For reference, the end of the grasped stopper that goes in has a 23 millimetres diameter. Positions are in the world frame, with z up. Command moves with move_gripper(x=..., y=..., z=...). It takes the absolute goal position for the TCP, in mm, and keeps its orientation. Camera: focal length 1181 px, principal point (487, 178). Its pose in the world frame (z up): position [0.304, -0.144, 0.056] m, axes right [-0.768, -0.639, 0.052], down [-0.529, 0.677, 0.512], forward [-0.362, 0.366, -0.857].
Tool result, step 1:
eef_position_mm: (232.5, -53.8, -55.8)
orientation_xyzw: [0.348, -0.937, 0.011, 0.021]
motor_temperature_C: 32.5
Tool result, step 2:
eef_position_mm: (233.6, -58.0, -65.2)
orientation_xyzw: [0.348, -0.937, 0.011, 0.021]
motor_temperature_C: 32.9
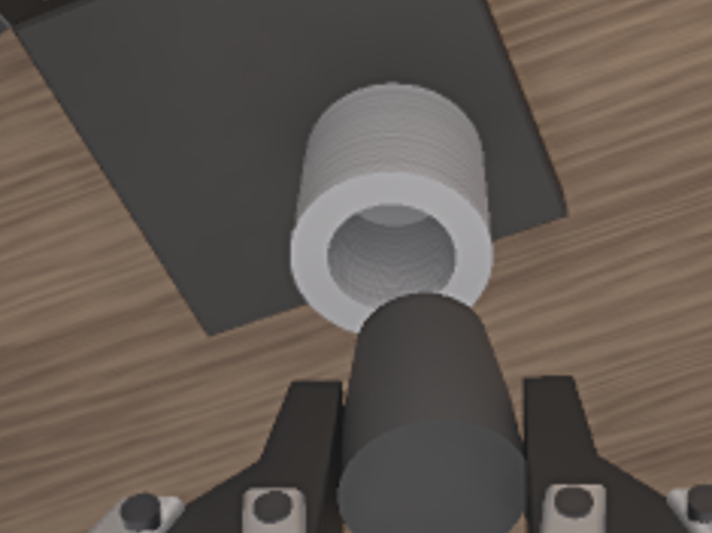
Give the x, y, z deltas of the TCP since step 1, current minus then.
(1.1, -4.2, -9.4)

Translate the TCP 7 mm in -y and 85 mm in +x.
move_gripper(x=318.6, y=-65.0, z=-65.2)

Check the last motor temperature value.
32.9 C

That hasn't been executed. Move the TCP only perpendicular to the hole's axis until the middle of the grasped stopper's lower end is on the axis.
move_gripper(x=228.6, y=-42.9, z=-65.2)
